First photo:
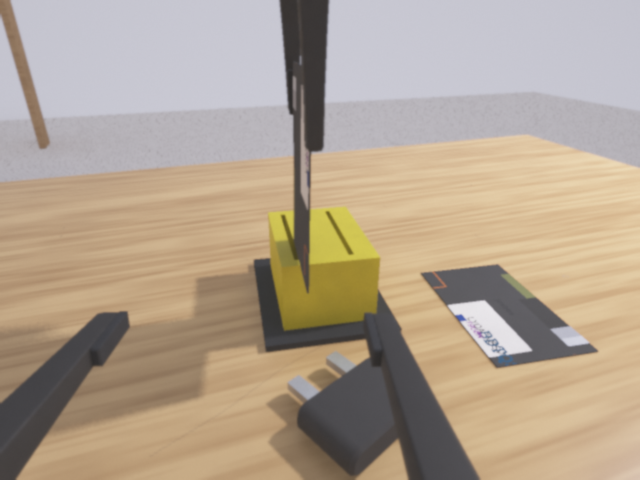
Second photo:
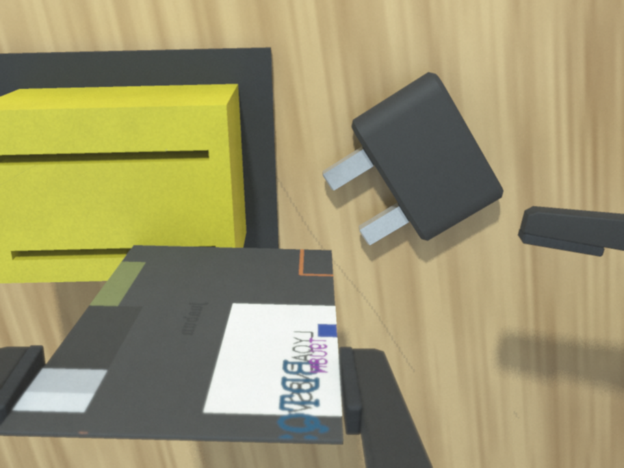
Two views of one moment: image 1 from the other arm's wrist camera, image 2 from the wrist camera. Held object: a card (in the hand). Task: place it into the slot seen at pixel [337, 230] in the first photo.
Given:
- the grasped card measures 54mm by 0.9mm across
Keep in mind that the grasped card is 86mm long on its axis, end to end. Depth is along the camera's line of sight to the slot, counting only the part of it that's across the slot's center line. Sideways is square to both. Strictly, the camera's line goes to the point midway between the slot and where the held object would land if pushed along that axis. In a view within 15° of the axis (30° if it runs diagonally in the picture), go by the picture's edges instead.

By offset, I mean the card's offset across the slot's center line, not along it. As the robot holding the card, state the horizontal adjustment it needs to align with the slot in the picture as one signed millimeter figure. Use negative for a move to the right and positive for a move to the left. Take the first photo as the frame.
-18.8 mm
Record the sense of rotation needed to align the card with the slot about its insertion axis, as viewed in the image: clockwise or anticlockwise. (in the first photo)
anticlockwise
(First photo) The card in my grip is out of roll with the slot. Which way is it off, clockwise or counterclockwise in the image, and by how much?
Clockwise, by 3°.
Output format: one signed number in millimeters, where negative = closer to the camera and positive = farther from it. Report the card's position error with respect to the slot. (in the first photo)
-37.3
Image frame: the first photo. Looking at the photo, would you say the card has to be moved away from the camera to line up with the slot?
Yes
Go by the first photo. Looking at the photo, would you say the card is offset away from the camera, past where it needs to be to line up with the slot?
No
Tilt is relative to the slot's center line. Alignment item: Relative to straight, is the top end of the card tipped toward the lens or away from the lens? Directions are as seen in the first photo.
The top end is tipped 2° away from the lens.
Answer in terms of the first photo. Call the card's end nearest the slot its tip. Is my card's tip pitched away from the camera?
No.
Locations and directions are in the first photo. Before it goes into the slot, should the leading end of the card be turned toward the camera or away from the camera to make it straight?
away
